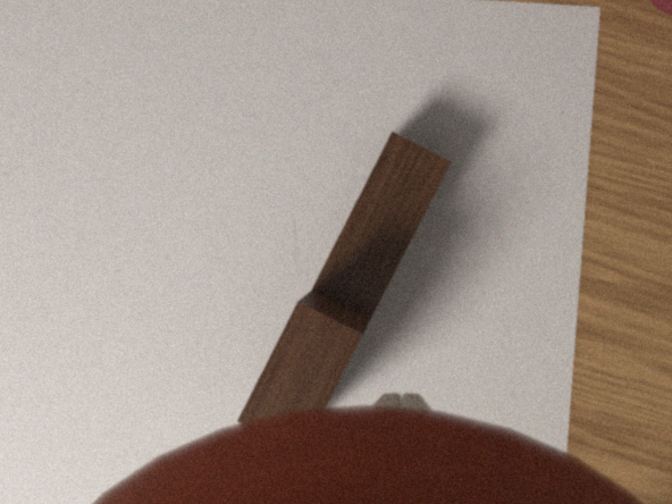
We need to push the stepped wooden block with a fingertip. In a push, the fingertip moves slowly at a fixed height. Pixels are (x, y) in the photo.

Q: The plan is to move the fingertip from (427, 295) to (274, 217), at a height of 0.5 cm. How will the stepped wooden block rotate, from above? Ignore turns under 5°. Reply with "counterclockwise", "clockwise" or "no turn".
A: counterclockwise
